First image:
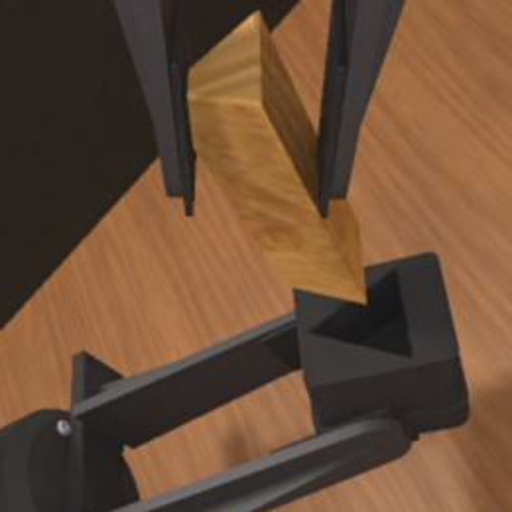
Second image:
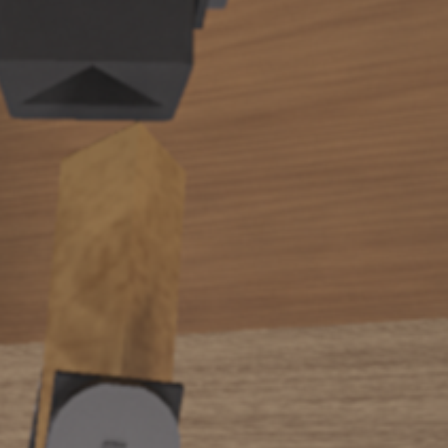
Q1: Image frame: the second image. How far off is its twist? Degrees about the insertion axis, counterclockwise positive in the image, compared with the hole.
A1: -4
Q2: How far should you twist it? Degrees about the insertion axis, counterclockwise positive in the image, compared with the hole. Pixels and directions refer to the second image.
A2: +4
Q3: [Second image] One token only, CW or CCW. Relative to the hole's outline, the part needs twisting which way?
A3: CCW
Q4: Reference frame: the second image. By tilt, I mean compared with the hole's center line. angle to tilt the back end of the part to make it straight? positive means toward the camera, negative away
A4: -9°
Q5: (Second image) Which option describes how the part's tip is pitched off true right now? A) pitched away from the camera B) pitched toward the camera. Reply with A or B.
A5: A
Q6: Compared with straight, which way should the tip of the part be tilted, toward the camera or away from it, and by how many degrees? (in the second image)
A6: Toward the camera, 9°
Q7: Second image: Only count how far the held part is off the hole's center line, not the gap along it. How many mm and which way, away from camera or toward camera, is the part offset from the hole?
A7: 5.4 mm toward the camera.
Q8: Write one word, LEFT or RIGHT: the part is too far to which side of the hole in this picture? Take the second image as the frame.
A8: RIGHT
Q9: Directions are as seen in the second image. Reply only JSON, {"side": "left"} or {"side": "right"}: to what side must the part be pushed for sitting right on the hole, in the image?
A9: {"side": "left"}
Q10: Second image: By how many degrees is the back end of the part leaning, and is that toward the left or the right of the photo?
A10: 3°, toward the left.
